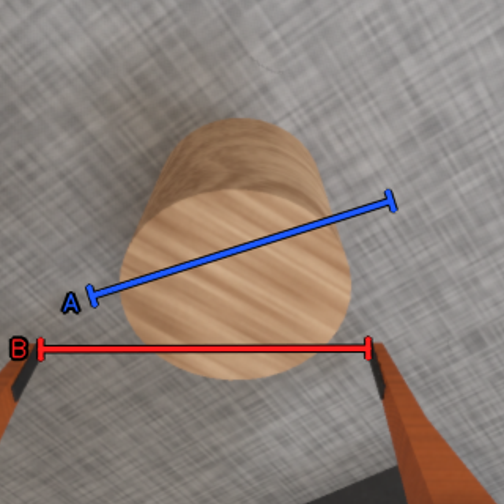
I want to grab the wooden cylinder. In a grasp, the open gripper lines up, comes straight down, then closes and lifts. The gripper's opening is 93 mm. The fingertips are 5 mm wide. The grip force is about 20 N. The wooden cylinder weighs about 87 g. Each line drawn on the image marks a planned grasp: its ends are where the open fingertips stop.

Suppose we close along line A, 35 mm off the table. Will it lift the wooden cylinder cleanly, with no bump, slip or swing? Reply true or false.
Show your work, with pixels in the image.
Open fingertips: (92, 296) and (390, 200)
Way in: clear.
The fingers overlap it by 20 mm from their tips.
Width at the pads: 57 mm
Once gripped, the pads press on it head-on.
Weight: about 87 g
Center of mass: (238, 235), 2 mm horizontally from the middle of where it's gripped
The pads can hold that.
Answer: true
